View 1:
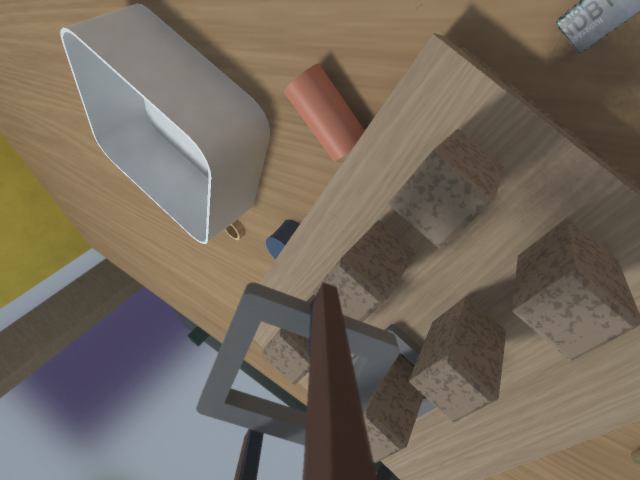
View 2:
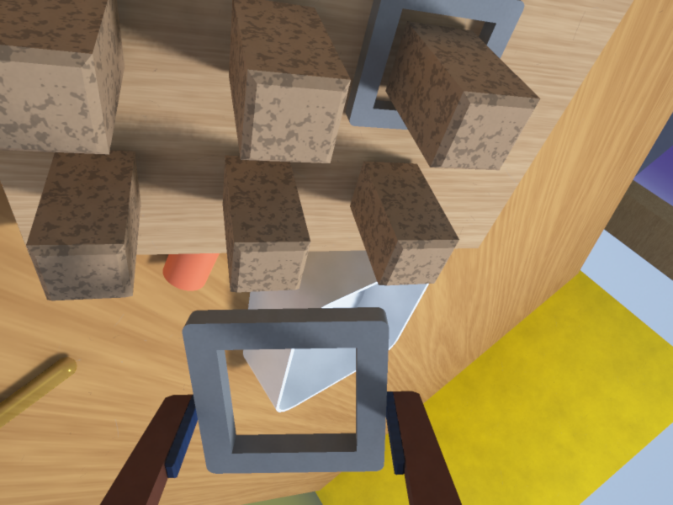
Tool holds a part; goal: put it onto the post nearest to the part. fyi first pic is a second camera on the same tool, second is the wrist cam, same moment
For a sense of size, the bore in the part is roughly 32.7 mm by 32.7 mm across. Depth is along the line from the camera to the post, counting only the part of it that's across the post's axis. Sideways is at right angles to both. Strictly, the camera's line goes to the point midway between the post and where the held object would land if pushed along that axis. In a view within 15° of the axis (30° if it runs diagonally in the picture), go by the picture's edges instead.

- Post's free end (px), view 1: (345, 298)
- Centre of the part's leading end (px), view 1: (295, 366)
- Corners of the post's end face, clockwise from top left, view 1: (340, 266), (378, 301), (350, 327), (315, 295)
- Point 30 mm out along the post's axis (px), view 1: (308, 343)
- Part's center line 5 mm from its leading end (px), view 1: (294, 378)
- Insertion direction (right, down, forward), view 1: [0.46, -0.38, 0.80]
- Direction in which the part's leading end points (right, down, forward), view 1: [0.00, -0.40, 0.92]
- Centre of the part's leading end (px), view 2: (292, 386)
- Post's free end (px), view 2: (269, 272)
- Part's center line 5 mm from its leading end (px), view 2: (291, 400)
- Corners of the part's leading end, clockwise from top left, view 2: (188, 309), (386, 306), (381, 452), (213, 454)
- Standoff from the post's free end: 40.0 mm
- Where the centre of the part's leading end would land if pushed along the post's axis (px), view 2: (272, 269)
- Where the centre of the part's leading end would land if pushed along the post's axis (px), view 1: (346, 301)
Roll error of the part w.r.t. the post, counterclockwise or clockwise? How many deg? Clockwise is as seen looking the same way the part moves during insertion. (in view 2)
10° counterclockwise
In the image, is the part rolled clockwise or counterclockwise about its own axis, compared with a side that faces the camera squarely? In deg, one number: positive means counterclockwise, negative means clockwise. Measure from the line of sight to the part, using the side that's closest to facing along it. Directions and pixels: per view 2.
8
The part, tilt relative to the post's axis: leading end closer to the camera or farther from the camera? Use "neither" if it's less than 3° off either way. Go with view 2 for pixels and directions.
Farther
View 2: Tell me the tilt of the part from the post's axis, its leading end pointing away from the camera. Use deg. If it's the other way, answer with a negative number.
25
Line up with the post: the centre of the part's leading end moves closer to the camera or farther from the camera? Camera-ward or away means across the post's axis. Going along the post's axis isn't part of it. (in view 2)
Farther
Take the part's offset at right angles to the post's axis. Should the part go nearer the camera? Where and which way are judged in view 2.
No
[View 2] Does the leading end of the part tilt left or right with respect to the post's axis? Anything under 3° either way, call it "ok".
Right
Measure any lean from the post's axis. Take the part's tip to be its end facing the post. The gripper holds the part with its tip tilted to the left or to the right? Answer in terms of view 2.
The tip is tilted to the right.
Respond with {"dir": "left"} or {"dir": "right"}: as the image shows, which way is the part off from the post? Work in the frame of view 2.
{"dir": "right"}
